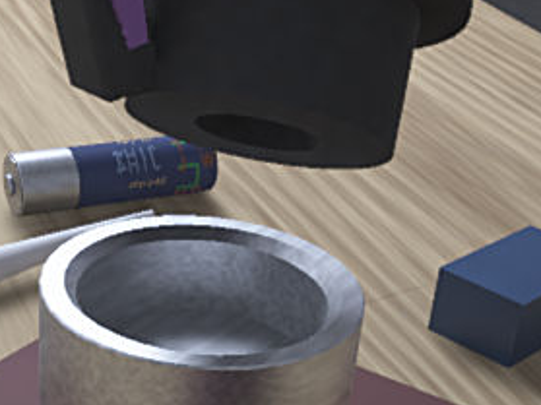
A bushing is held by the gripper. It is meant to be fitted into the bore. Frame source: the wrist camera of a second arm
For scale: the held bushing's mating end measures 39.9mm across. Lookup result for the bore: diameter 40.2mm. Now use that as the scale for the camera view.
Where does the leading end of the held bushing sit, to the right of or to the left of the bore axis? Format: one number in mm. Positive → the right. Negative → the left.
6.3

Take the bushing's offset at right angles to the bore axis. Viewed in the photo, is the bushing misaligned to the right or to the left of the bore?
Right

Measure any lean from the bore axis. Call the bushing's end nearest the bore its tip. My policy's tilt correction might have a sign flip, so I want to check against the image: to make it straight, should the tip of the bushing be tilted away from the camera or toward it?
The tip should be tilted away from the camera.

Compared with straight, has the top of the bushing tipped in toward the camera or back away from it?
It has tipped 33 degrees back away from the camera.

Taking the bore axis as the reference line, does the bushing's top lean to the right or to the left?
Right

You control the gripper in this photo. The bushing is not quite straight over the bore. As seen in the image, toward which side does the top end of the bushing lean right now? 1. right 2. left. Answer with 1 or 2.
1
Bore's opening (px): (203, 283)
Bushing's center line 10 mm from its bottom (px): (271, 65)
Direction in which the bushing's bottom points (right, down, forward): [-0.19, 0.98, 0.03]
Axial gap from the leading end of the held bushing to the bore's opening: 25.6 mm
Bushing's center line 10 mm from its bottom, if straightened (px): (265, 65)
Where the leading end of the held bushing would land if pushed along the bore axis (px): (242, 289)
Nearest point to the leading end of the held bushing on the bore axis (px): (215, 127)
